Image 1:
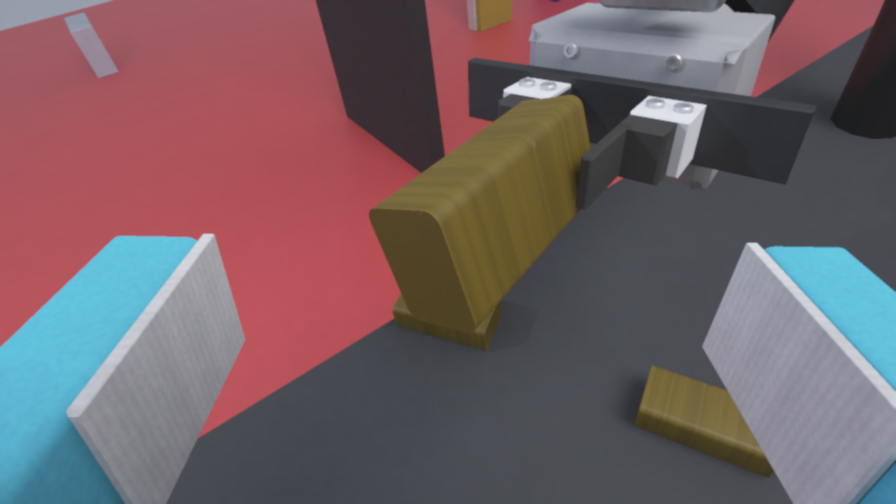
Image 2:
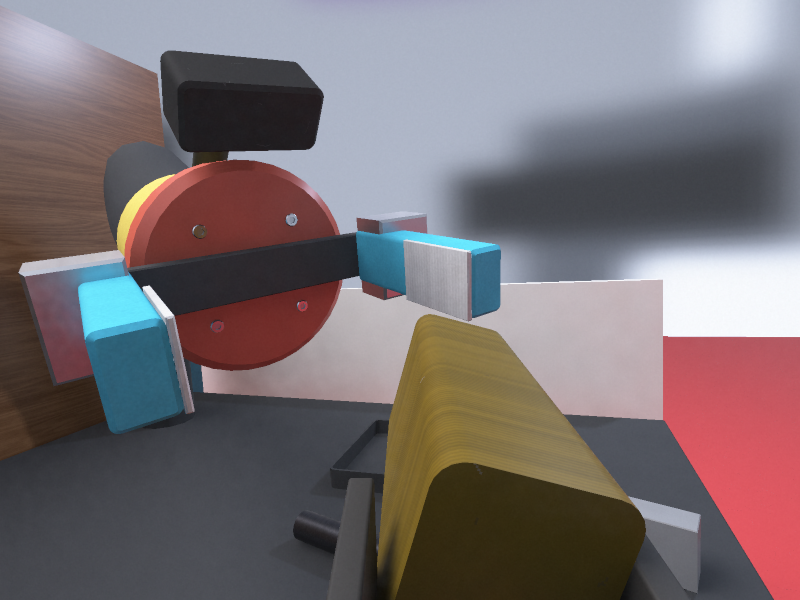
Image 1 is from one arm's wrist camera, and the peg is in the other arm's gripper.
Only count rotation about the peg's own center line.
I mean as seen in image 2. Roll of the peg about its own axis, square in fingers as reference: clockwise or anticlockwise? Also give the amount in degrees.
16° clockwise
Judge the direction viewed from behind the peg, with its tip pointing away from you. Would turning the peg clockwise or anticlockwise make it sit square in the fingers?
Anticlockwise
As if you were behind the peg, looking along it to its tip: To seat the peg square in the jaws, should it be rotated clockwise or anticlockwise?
Anticlockwise
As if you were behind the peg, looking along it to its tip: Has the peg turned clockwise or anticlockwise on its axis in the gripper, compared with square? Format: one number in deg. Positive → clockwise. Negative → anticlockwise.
+16
